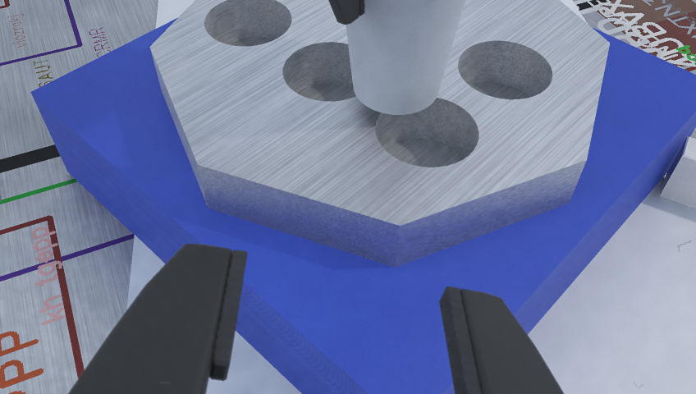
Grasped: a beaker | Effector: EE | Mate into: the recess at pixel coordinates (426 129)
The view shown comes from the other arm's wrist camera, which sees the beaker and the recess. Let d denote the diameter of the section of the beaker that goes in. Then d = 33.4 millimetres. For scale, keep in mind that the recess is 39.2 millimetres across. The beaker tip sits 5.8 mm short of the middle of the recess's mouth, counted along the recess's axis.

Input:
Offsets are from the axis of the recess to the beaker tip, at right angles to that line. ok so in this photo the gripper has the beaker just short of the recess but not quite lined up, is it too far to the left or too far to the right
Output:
too far to the left
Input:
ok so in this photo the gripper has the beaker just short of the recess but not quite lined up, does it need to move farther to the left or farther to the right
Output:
farther to the right
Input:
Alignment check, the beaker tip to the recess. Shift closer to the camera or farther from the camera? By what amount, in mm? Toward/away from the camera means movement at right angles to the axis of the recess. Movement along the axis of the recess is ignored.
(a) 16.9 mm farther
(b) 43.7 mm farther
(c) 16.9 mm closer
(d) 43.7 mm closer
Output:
c
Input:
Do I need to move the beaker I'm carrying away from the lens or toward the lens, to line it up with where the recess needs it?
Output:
I need to move it toward the lens.
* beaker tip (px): (395, 86)
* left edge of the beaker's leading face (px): (353, 82)
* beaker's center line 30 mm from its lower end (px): (401, 20)
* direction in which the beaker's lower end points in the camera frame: [-0.01, 0.65, 0.76]
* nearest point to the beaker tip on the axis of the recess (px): (428, 118)
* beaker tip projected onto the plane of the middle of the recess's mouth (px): (395, 97)
